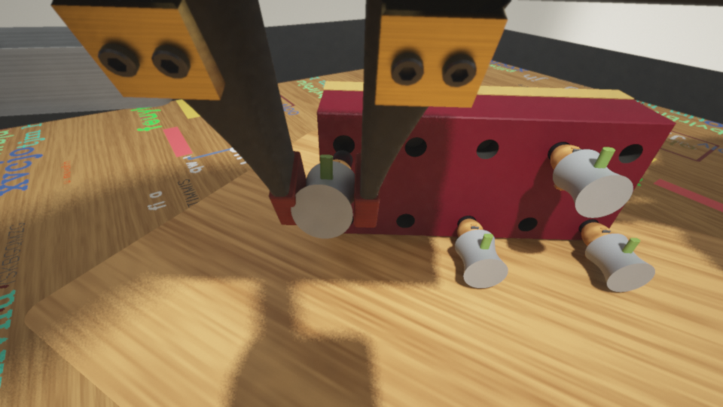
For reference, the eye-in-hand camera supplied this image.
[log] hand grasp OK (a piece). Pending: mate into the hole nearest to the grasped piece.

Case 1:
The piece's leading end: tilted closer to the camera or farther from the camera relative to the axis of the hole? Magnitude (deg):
farther, 7.6°

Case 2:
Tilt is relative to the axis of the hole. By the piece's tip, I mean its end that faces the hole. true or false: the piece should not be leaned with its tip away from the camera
true

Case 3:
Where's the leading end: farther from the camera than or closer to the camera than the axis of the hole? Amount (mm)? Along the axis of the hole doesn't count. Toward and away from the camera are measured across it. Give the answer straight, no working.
farther, 1.5 mm

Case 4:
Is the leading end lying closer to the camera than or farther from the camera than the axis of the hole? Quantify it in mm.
farther, 1.5 mm
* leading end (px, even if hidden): [342, 159]
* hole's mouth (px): [343, 145]
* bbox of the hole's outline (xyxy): [332, 135, 354, 154]
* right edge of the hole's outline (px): [354, 146]
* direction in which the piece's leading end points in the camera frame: [0.10, -0.48, 0.87]
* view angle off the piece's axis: 22.9°
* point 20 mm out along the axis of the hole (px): [341, 166]
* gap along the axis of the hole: 11.5 mm
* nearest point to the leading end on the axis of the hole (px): [342, 156]
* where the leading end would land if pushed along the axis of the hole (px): [344, 147]
